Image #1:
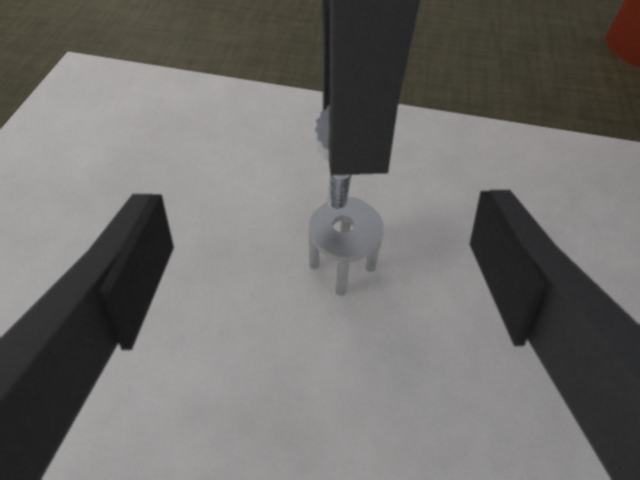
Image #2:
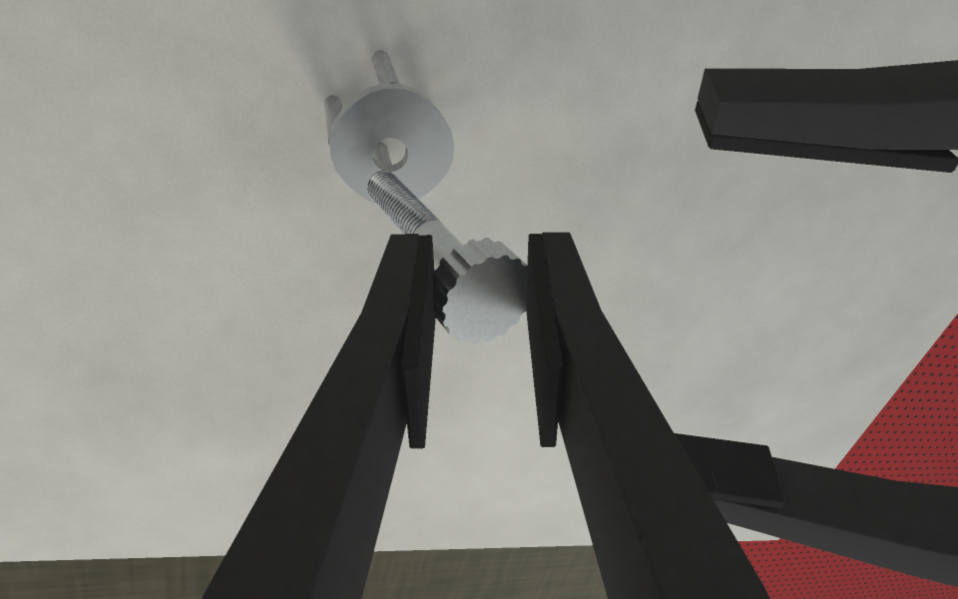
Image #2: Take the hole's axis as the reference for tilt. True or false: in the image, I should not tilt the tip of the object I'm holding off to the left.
True
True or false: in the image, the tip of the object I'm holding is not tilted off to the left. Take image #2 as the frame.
False
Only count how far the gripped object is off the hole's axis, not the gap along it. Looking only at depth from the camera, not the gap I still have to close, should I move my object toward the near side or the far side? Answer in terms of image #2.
Toward the near side.
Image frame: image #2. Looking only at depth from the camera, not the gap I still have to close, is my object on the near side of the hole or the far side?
It's on the far side.
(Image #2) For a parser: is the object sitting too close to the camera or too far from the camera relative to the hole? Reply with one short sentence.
It is too far from the camera.
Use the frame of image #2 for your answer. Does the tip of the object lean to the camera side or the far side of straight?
It leans to the camera side, by 3°.
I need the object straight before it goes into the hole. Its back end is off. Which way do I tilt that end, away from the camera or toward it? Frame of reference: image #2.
Toward the camera.
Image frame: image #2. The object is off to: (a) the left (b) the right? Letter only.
a
